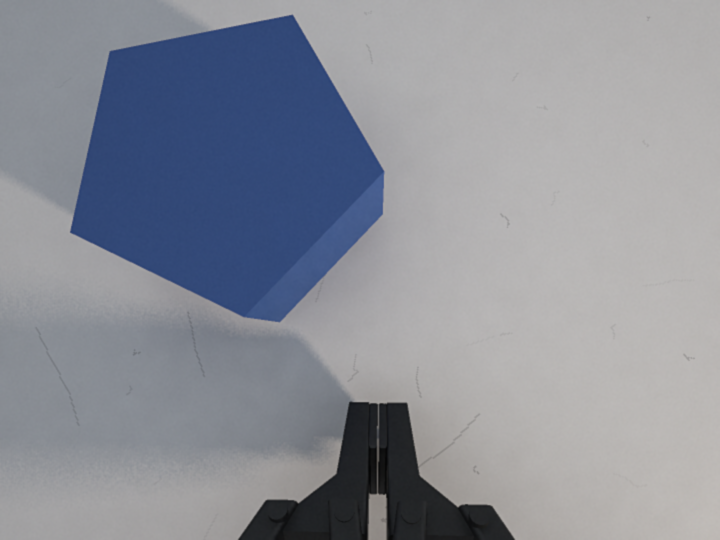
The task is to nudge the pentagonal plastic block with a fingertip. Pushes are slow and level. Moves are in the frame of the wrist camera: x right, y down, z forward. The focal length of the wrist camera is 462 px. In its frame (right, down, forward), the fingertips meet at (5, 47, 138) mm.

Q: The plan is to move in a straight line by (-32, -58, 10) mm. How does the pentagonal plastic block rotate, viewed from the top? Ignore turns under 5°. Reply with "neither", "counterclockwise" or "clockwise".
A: neither

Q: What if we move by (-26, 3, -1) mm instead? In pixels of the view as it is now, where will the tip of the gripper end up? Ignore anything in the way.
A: (291, 438)

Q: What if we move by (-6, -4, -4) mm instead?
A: (359, 418)
